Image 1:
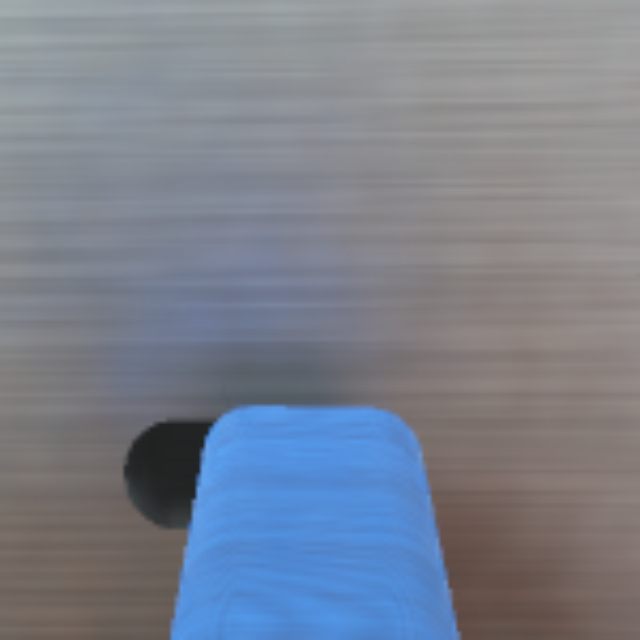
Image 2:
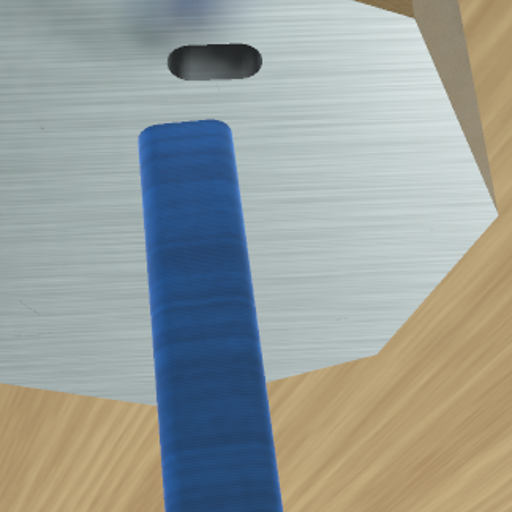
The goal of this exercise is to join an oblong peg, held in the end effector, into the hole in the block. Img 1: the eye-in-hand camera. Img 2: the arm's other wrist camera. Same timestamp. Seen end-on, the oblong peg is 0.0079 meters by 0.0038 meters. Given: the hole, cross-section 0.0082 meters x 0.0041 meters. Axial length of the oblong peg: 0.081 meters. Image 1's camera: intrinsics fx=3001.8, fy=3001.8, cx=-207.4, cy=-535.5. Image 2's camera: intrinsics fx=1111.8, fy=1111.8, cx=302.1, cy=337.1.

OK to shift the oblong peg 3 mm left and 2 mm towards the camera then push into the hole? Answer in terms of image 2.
Not yet. That move goes the wrong way. Tilt the oblong peg's back end 4.5° left, pivoting on its tip. Shift the oblong peg 3 mm right and 2 mm towards the camera. Then guide it straight in.
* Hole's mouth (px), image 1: [230, 474]
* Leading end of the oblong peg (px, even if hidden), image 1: [312, 458]
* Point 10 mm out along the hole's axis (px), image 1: [245, 526]
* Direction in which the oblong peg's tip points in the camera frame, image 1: [0.17, 0.13, 0.98]
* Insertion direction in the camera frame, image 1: [0.09, 0.15, 0.99]
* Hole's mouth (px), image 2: [214, 62]
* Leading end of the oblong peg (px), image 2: [184, 133]
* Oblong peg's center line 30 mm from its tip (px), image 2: [217, 450]
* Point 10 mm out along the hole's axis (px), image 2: [216, 150]
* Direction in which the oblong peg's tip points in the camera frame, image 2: [-0.13, -0.83, 0.53]
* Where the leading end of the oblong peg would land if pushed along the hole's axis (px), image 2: [184, 78]
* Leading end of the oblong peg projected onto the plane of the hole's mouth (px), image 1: [299, 428]
